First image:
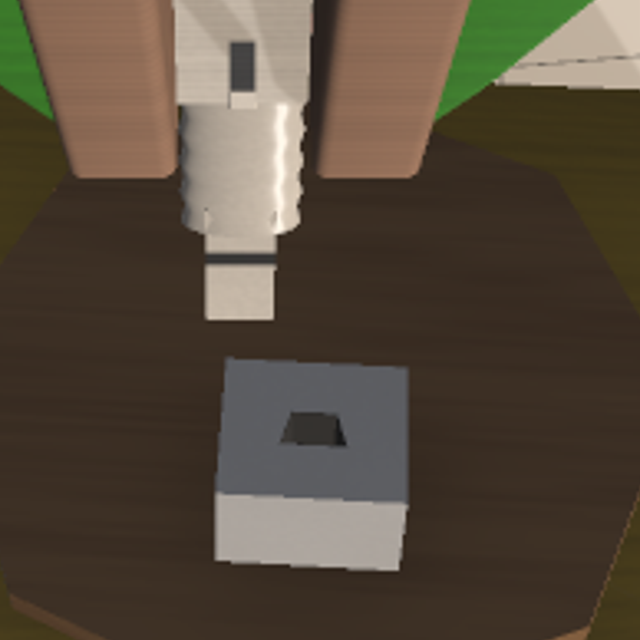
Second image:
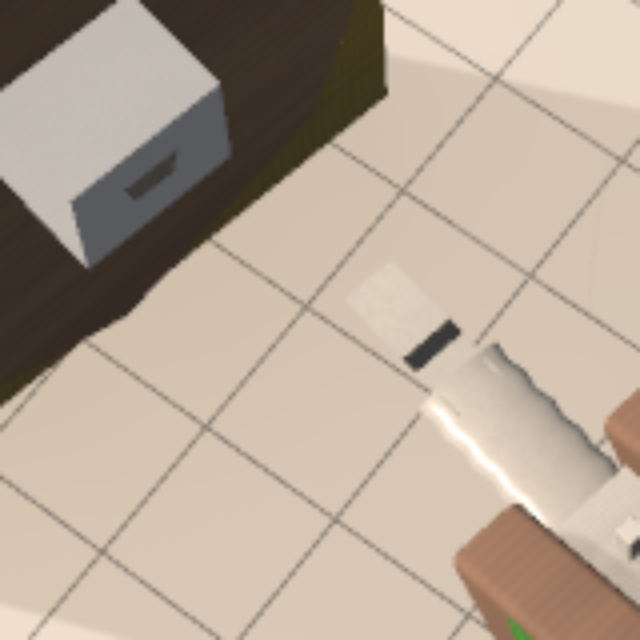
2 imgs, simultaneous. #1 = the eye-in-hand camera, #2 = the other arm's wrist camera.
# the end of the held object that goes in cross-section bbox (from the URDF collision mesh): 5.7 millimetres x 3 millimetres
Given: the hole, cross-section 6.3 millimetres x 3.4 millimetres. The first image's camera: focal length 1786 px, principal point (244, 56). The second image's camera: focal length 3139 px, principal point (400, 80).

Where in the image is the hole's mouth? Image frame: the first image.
(313, 428)
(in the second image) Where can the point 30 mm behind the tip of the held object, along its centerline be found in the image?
(595, 518)
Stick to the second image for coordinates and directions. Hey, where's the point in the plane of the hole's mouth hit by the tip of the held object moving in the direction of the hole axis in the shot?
(207, 122)
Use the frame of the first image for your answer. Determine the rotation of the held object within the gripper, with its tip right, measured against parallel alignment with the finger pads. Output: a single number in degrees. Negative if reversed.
0
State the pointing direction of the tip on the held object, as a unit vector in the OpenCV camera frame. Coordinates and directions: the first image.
[-0.01, 0.68, 0.73]
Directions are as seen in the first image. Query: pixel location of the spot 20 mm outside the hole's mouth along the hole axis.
(320, 307)
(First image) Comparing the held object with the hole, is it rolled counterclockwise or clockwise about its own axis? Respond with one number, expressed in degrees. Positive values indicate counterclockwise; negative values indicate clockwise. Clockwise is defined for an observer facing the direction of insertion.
3
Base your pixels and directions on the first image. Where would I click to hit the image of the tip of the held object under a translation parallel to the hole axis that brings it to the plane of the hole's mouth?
(240, 444)
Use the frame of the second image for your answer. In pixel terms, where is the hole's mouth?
(153, 177)
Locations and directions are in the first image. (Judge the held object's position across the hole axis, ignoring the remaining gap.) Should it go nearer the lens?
No
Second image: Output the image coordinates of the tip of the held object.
(369, 285)
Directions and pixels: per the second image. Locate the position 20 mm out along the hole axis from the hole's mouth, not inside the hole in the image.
(293, 322)
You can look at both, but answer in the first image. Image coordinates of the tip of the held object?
(239, 306)
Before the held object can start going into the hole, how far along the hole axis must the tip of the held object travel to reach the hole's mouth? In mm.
22.6 mm
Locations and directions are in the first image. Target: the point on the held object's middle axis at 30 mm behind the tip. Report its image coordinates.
(242, 68)
